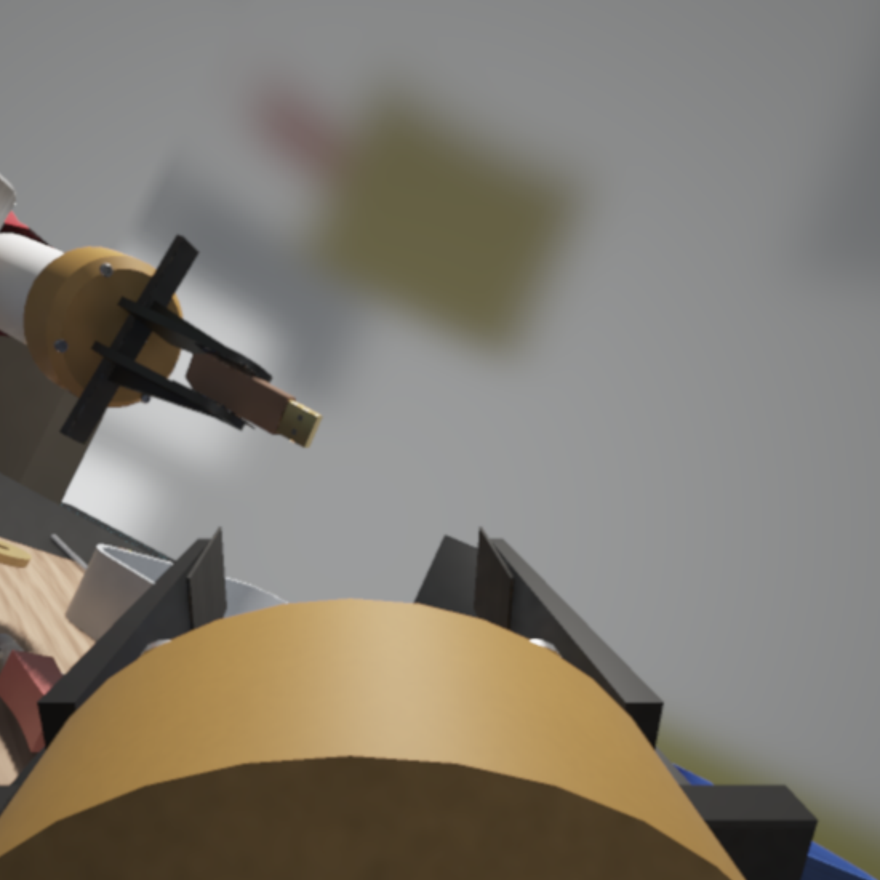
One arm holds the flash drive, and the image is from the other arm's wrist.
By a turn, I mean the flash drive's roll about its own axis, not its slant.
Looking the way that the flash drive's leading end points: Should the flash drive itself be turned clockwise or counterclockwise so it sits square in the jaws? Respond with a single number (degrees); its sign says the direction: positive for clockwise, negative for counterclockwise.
-19
